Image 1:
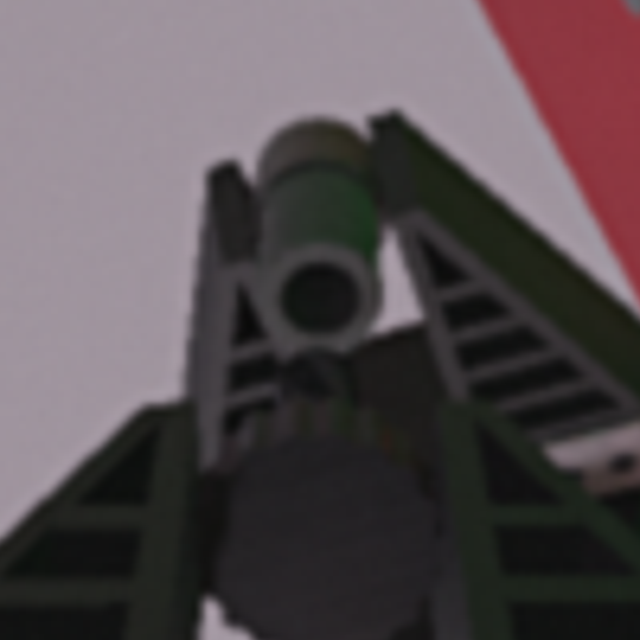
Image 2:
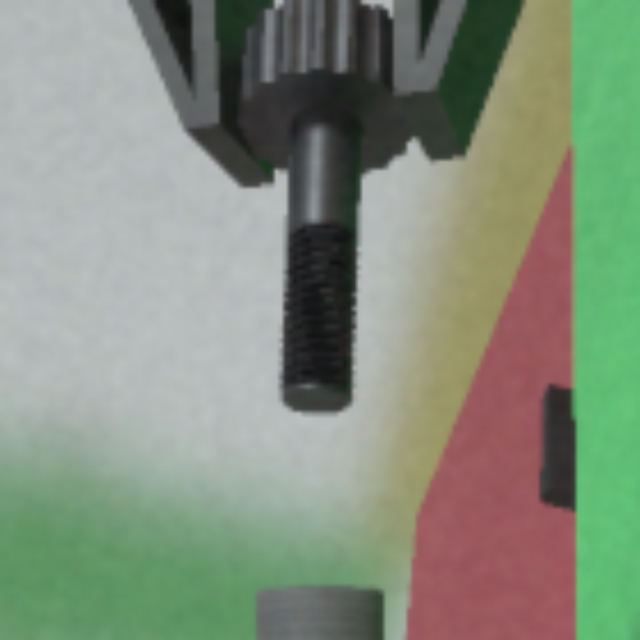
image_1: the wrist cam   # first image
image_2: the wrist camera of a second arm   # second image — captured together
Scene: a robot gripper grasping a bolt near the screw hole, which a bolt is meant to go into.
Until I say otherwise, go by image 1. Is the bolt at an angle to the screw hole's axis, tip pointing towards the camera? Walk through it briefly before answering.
If it were straight, the bolt would be seen about 27° from end-on
It's seen about 20° from end-on
Its rear end leans 27 - 20 = 7° towards the camera, so its tip points away from the camera
=> no

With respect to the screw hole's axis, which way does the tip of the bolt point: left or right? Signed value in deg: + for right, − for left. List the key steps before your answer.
Tip at [317, 382]
30 mm back along its center line: [317, 509]
If it were straight, that would be at [318, 552]
The difference has a component of 0.6 px left
At about 12.44 px/mm, that's 0.6 / 12.44 = 0.0 mm
Its rear end leans asin(0.0 / 30) = 0° that way
=> 0
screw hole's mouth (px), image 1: [320, 299]
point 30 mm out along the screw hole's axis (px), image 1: [322, 433]
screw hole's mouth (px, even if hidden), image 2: [320, 590]
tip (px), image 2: [316, 402]
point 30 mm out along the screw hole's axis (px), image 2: [320, 302]
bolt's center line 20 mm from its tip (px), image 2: [323, 217]
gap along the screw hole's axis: 19.8 mm
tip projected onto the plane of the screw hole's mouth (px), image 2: [316, 590]
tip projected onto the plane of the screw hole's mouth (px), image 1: [316, 298]
